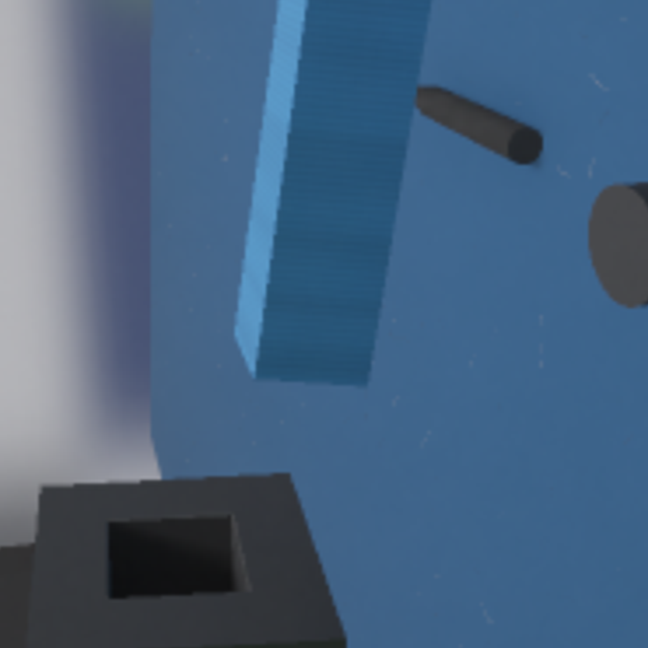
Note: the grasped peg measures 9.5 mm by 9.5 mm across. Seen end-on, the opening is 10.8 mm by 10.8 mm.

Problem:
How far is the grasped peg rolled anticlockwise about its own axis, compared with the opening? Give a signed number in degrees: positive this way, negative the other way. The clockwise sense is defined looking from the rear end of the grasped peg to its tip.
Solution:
2

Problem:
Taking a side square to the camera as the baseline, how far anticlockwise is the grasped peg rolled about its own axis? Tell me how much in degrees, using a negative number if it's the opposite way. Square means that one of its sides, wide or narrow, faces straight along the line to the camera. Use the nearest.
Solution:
16

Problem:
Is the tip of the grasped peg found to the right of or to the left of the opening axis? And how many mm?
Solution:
10.7 mm right

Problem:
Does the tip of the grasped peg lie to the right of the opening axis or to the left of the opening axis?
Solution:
right

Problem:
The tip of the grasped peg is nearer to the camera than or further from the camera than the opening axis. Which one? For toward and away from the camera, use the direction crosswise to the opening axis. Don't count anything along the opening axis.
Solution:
further

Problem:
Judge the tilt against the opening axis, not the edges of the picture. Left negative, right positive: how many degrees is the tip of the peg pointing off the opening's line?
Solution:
-8°

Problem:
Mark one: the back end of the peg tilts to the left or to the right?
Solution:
right
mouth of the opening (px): [174, 553]
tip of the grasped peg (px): [298, 359]
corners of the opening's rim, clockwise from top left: [108, 520], [231, 513], [248, 589], [110, 597]
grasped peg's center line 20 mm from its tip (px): [331, 131]
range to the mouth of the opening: 9.6 cm
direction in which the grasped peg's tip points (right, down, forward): [-0.10, 0.97, 0.23]
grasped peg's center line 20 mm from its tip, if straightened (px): [296, 131]
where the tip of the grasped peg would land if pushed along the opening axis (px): [299, 503]
